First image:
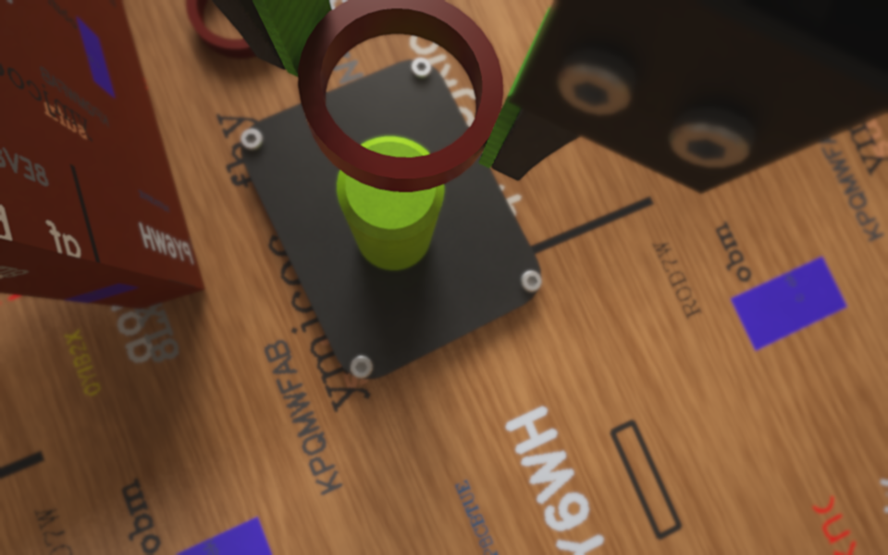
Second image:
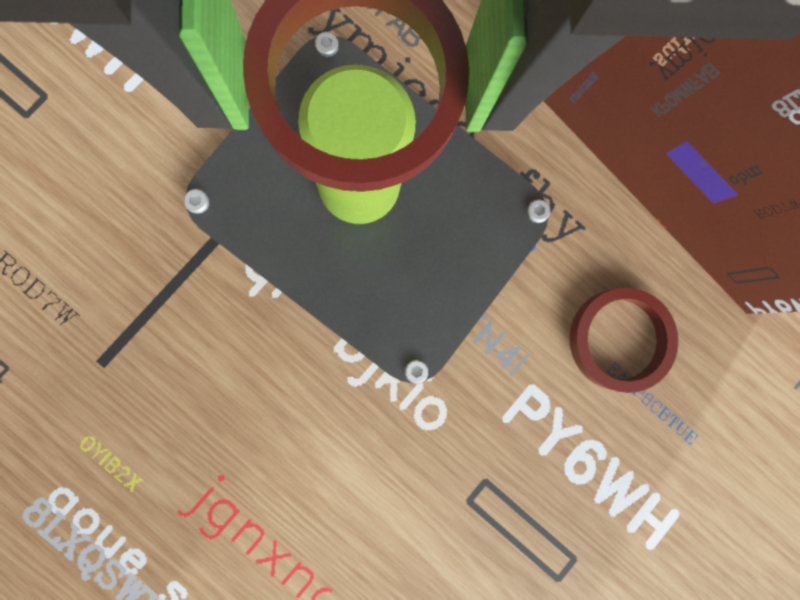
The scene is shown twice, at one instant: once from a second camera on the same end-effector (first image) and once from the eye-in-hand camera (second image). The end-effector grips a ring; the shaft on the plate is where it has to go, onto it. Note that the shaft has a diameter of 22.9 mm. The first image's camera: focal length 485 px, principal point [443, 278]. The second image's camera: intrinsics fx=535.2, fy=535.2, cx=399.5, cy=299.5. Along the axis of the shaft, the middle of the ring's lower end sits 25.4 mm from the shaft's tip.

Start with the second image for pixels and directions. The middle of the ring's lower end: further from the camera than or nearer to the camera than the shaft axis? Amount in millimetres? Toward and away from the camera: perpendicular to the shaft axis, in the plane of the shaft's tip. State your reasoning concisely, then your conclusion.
The second image: bottom at [358, 88], shaft at [357, 117]
The first image: bottom at [401, 102], shaft at [390, 184]
Let g be the gap along the axis, d the offset away from the second image's camera, and s the offset to the right in the second image
s ≈ 0.3 mm
In the second image it looks 4.0 mm out along the axis: 0.37 g + 0.93 d = 4.0
In the first image it looks 12.8 mm out along the axis: 0.31 g - 0.84 d + 0.45 s = 12.8
Solving: g = 25.3 mm, d = -5.8 mm
Answer: 5.8 mm nearer

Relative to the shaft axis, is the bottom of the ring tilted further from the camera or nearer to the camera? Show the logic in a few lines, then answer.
Bottom at [358, 88]
10 mm back along its center line: [357, 56]
If it were straight, that would be at [357, 52]
The difference has a component of 3.6 px nearer to the camera
At about 7.72 px/mm, that's 3.6 / 7.72 = 0.5 mm
Its upper end leans asin(0.5 / 10) = 3° that way, so its bottom points further from the camera
Answer: further
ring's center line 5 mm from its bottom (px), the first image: [402, 84]
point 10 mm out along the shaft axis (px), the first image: [389, 168]
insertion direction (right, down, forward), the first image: [-0.09, 0.12, 0.99]
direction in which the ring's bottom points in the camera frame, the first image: [-0.11, 0.16, 0.98]
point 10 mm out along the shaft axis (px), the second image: [356, 95]
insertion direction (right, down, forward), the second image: [-0.07, 0.05, 1.00]
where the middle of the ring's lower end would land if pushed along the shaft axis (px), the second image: [359, 147]
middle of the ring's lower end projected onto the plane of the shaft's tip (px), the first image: [401, 160]
